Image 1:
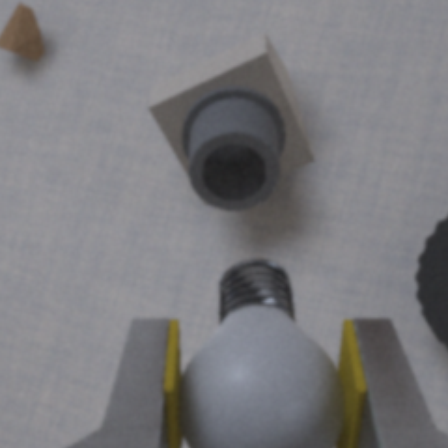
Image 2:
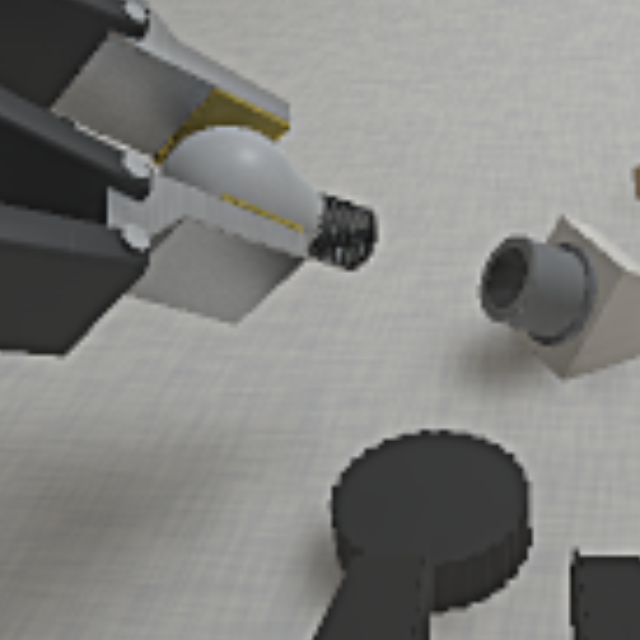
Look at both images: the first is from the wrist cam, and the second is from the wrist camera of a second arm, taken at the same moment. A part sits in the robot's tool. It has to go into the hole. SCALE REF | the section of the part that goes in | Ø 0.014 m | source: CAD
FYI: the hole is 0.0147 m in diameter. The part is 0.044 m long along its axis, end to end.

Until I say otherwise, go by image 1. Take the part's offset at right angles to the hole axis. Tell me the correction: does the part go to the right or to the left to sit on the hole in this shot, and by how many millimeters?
To the left, 3.7 millimeters
